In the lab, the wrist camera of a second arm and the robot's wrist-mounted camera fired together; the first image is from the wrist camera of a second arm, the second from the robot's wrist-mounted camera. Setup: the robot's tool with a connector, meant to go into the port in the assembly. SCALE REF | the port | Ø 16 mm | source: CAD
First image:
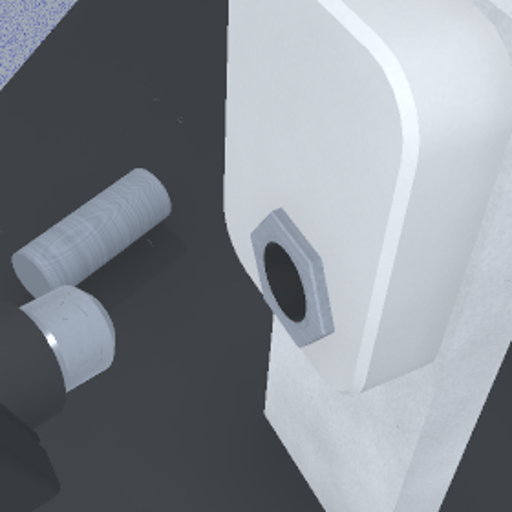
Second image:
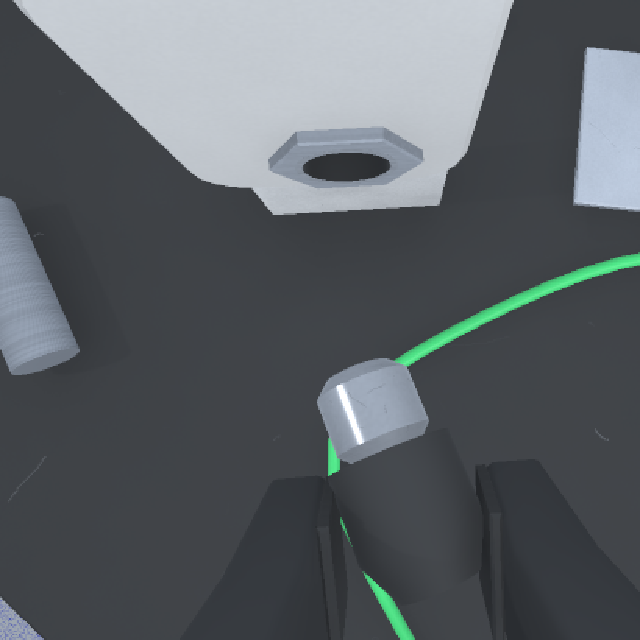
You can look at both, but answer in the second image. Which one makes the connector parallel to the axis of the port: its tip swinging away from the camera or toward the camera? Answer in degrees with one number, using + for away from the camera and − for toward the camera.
-12
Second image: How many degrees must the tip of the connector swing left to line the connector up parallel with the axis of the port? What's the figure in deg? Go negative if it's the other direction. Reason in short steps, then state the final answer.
Tip at (357, 372)
30 mm back along its center line: (427, 553)
If it were straight, that would be at (369, 561)
The difference has a component of 57.2 px right
At about 6.48 px/mm, that's 57.2 / 6.48 = 8.8 mm
Its back end leans asin(8.8 / 30) = 17° that way, so its tip points left
Final answer: -17
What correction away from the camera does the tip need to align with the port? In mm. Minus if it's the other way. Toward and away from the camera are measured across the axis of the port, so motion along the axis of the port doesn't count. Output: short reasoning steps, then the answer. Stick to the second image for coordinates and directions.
The second image: tip at (357, 372), port at (346, 167)
The first image: tip at (94, 322), port at (284, 282)
Let g be the gap along the axis, d the offset away from the second image's camera, and s the offset to the right in the second image
s ≈ -0.4 mm
In the second image it looks 32.4 mm out along the axis: 0.95 g + 0.32 d = 32.4
In the first image it looks -5.0 mm across the axis (down is positive): 0.54 d + 0.84 s = -5.0
Solving: g = 37.0 mm, d = -8.6 mm
Final answer: 8.6
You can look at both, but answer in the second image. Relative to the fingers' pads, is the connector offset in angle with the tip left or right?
left
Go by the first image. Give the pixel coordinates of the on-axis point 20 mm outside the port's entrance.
(187, 319)
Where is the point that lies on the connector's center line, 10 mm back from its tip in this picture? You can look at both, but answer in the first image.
(46, 348)
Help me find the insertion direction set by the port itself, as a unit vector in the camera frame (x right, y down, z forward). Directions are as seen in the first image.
[0.90, -0.34, 0.28]
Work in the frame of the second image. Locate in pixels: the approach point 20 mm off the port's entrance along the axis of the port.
(353, 276)
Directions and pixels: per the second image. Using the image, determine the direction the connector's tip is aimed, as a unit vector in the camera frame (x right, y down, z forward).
[-0.38, -0.89, 0.25]
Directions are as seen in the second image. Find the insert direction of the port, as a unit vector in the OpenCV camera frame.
[-0.07, -0.99, 0.09]
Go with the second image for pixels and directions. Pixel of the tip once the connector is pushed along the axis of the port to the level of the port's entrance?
(343, 150)
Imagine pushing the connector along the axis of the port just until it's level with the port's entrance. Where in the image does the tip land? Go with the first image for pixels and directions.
(288, 250)
